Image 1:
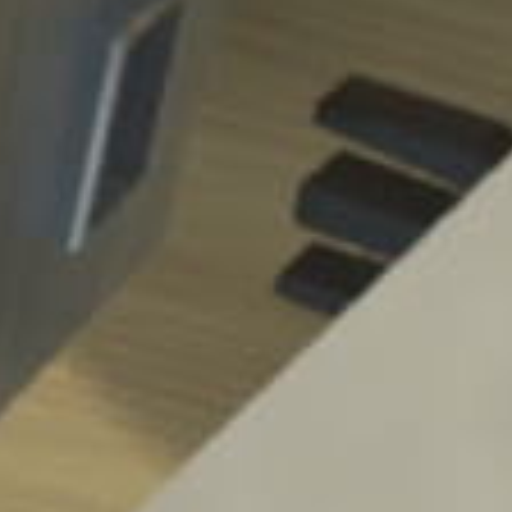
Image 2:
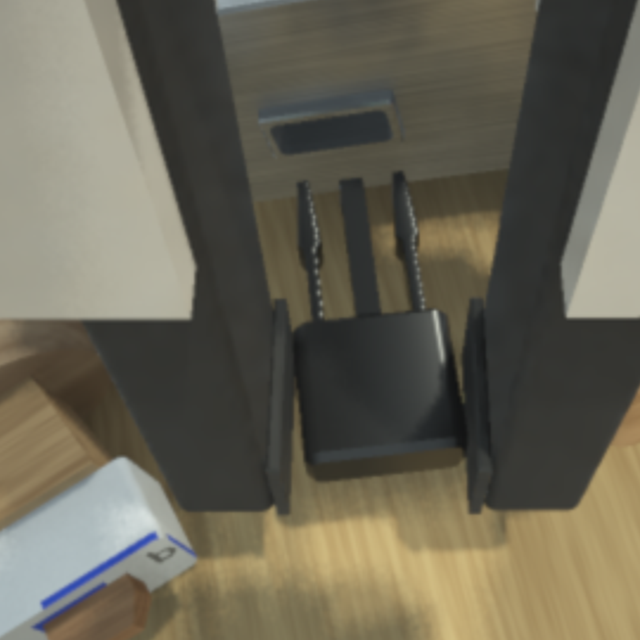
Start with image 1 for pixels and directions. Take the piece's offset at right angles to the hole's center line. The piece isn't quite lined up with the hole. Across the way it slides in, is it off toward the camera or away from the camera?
toward
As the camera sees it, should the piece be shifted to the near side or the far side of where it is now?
the far side
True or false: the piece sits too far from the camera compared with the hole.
False
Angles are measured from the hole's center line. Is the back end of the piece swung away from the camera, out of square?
No
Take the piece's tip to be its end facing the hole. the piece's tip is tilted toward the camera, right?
no
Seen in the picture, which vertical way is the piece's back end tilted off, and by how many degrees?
Up, 5°
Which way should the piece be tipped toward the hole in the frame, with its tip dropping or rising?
rising
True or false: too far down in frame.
False
